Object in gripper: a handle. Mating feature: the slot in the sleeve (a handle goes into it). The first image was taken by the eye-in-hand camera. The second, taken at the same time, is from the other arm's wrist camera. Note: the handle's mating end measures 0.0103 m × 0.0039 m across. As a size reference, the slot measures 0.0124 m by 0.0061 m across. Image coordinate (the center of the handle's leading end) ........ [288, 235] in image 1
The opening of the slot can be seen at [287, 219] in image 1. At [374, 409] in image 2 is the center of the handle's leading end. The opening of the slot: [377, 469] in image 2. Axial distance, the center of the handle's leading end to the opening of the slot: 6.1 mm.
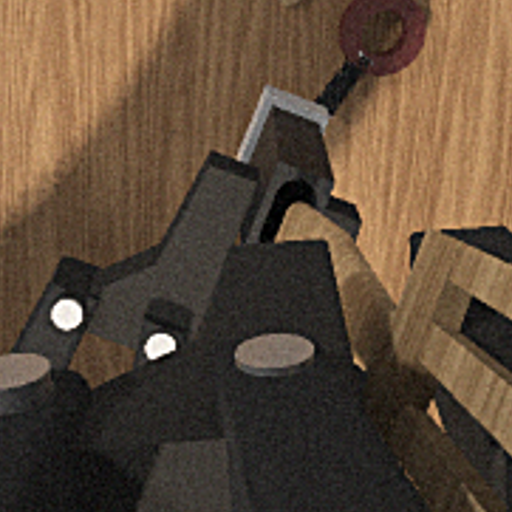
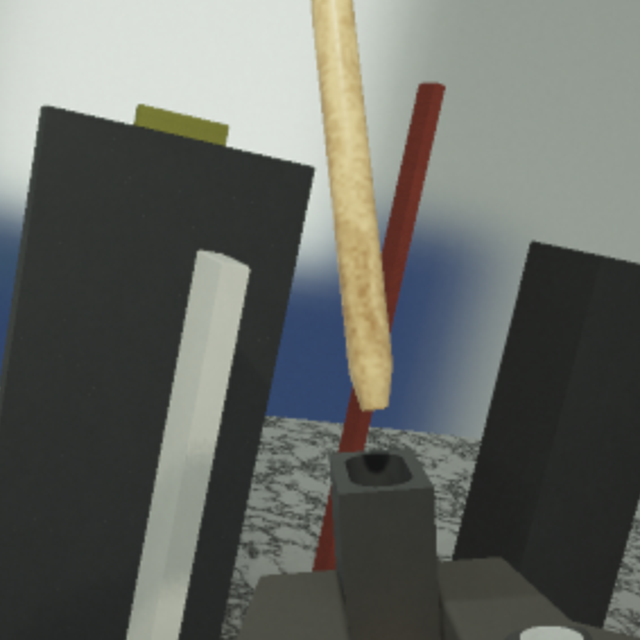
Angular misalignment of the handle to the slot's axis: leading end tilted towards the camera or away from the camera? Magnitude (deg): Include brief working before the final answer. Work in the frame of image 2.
If it were straight, the handle would be seen about 78° from end-on
It's seen about 91° from end-on
Its tail end leans 91 - 78 = 13° away from the camera, so its leading end points towards the camera
Final answer: 13° towards
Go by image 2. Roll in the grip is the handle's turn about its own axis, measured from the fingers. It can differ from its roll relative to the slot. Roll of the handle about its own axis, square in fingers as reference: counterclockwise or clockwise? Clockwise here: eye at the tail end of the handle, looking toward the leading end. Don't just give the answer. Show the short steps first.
Across its leading end, its midline runs from [362, 410] to [386, 408]
Square in the fingers, that would run from [364, 410] to [385, 408]
So it's rolled about 27° clockwise
Final answer: Clockwise
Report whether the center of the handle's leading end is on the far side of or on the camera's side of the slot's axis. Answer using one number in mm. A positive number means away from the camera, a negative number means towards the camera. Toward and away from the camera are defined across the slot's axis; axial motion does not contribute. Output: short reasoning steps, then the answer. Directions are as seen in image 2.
Image 2: leading end at [374, 409], slot at [377, 469]
Image 1: leading end at [288, 235], slot at [287, 219]
Let g be the gap along the axis, d the offset away from image 2's camera, and s the offset to the right in image 2
s ≈ 0.0 mm
In image 2 it looks 5.8 mm out along the axis: 0.96 g + 0.26 d = 5.8
In image 1 it looks 2.2 mm out along the axis: 0.32 g - 0.78 d + 0.54 s = 2.2
Solving: g = 6.1 mm, d = -0.3 mm
Final answer: -0.3
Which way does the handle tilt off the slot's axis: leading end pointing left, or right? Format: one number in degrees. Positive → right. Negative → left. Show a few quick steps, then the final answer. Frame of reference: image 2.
Leading end at [374, 409]
30 mm back along its center line: [342, 108]
If it were straight, that would be at [358, 90]
The difference has a component of 17.6 px left
At about 10.47 px/mm, that's 17.6 / 10.47 = 1.7 mm
Its tail end leans asin(1.7 / 30) = 3° that way, so its leading end points right
Final answer: 3
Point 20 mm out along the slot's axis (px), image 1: [294, 269]
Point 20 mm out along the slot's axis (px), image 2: [367, 266]
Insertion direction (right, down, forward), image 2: [0.06, 0.98, 0.17]
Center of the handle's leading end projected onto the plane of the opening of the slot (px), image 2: [377, 470]
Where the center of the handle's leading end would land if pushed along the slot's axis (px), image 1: [286, 221]
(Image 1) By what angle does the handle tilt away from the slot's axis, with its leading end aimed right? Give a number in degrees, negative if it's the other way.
-5
